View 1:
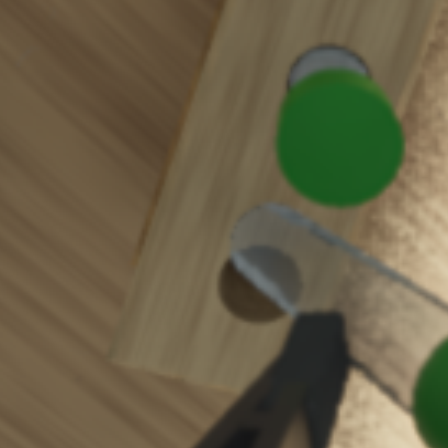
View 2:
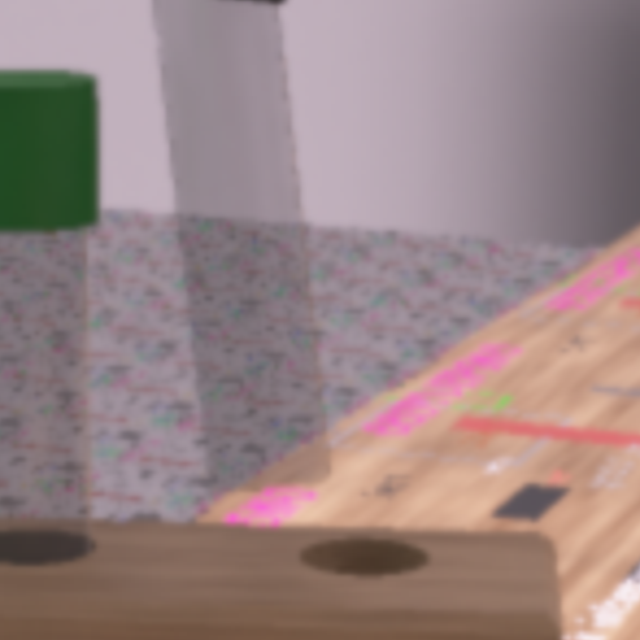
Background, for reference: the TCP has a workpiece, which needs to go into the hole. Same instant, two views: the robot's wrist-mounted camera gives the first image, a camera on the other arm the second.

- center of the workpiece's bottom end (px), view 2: (271, 488)
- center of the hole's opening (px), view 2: (364, 556)
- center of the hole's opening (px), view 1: (260, 284)
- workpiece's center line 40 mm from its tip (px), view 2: (222, 68)
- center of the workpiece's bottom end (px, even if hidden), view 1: (268, 241)
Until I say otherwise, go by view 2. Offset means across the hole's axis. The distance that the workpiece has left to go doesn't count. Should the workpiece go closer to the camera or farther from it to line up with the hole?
Farther
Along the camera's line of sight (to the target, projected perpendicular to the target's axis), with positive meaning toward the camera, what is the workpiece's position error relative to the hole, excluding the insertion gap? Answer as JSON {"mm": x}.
{"mm": 1}
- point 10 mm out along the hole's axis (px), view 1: (258, 306)
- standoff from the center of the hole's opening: 7 mm
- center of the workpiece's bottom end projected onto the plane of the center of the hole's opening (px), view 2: (270, 558)
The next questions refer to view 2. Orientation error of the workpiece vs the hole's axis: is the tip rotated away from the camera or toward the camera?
toward
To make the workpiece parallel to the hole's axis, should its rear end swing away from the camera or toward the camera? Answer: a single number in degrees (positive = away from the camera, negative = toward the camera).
-16.8
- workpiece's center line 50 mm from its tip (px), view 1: (405, 339)
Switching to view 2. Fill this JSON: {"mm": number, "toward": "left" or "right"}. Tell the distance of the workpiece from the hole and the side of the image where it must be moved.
{"mm": 9, "toward": "right"}
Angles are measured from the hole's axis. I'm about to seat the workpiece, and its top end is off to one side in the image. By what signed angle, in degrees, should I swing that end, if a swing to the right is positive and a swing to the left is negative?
7.6°
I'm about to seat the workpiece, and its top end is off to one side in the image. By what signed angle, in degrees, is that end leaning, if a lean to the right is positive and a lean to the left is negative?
-7.6°
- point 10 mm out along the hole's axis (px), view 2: (366, 456)
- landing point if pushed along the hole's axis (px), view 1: (270, 228)
